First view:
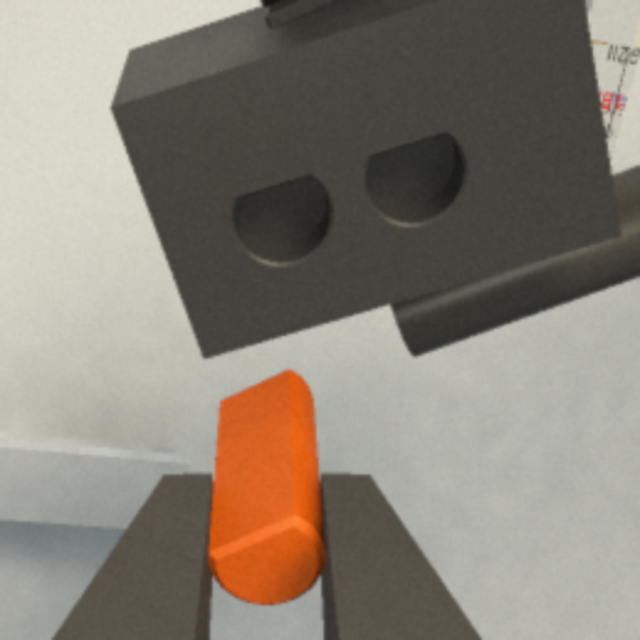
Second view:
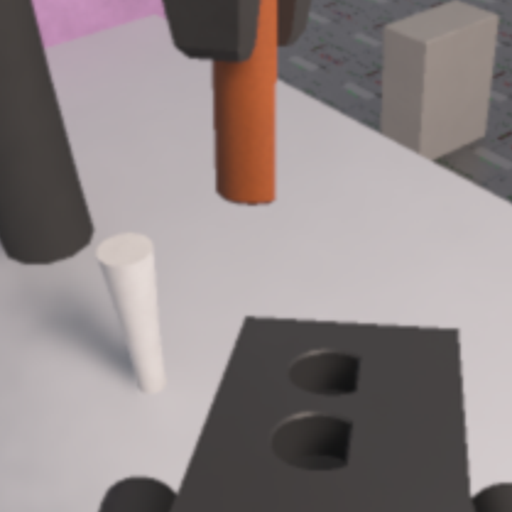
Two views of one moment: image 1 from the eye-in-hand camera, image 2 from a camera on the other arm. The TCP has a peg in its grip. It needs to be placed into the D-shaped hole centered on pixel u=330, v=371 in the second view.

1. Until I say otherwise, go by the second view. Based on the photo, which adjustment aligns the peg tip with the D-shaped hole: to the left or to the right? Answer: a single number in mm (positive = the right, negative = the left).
12
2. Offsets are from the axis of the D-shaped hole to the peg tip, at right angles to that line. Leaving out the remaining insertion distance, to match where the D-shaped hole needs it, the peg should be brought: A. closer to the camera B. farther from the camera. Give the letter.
A
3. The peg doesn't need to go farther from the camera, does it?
No, it doesn't.
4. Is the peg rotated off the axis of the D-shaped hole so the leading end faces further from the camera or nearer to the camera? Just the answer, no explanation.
nearer
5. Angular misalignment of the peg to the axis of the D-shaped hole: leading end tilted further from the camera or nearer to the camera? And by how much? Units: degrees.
2° nearer
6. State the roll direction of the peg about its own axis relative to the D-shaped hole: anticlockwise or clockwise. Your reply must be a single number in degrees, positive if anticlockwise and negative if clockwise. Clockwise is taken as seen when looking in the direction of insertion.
10
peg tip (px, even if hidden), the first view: [266, 403]
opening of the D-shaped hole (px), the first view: [282, 217]
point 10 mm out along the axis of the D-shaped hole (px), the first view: [285, 244]
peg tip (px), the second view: [253, 194]
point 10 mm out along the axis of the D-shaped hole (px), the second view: [331, 313]
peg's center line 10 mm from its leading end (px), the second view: [252, 127]
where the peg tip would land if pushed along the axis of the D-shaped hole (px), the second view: [257, 344]
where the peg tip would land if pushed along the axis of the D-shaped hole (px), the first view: [261, 317]
